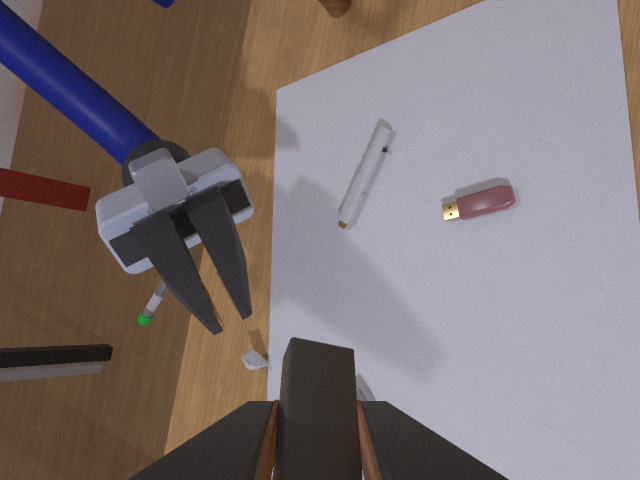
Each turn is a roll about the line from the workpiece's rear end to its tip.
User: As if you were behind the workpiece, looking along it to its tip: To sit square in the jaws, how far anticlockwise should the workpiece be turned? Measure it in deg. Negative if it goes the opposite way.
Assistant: +16

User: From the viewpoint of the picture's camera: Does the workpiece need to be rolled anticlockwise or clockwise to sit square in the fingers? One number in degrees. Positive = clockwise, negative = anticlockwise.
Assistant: -16
